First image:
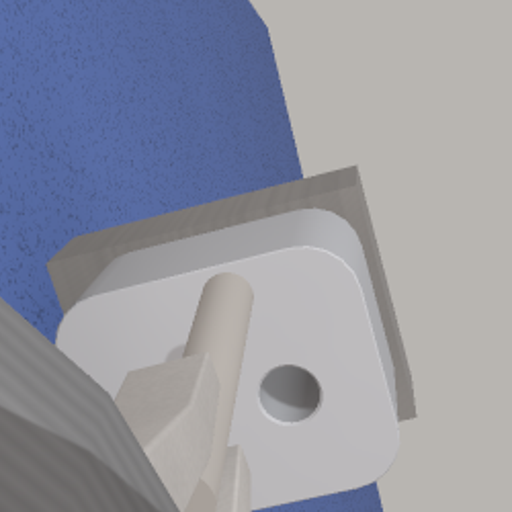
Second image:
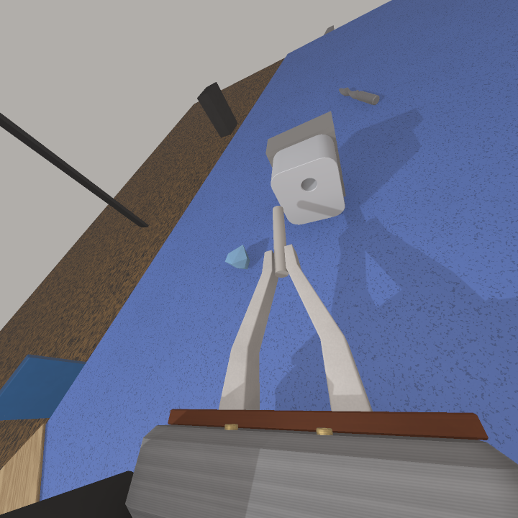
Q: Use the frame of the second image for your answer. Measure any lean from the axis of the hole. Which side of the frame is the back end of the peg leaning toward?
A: Right
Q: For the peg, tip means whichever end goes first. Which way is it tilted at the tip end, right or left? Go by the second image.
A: left
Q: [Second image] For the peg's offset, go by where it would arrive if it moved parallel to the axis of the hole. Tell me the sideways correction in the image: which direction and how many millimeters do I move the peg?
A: Right, 24 mm
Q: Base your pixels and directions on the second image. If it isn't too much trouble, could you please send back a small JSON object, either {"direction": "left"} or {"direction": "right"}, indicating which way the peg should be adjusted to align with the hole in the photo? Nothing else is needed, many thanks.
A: {"direction": "right"}
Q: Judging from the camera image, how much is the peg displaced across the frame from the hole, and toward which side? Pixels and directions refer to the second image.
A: 24 mm toward the left
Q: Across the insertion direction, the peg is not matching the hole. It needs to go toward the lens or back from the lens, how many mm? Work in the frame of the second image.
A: Toward the lens, 11 mm.
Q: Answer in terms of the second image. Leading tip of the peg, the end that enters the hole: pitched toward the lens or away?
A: Away
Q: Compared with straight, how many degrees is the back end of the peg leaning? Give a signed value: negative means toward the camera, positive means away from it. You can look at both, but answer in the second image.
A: -2°
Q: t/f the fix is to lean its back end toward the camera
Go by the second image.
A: false
